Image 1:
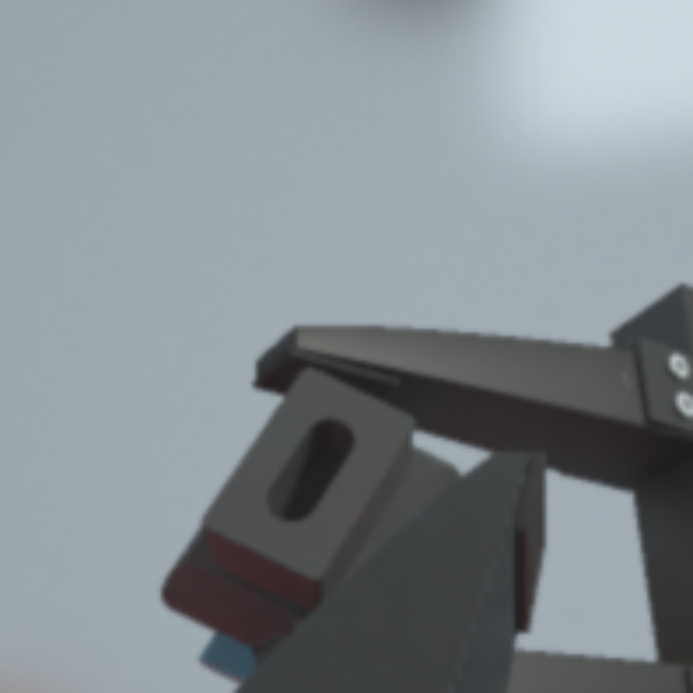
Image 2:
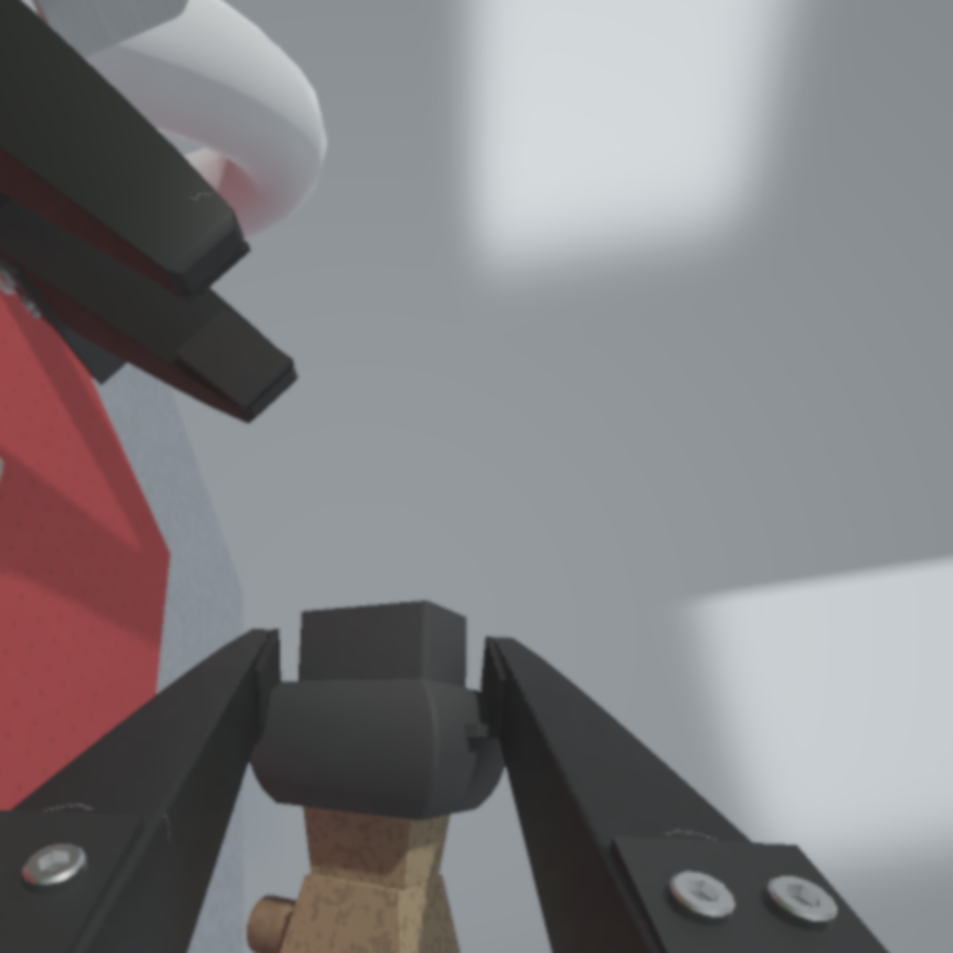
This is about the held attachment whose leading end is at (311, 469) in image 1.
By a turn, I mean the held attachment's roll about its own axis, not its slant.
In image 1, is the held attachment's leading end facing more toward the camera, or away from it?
toward

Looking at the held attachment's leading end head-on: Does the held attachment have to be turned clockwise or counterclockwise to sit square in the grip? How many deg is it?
counterclockwise, 31°

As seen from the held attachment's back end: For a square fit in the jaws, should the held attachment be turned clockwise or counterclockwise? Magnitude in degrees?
clockwise, 31°
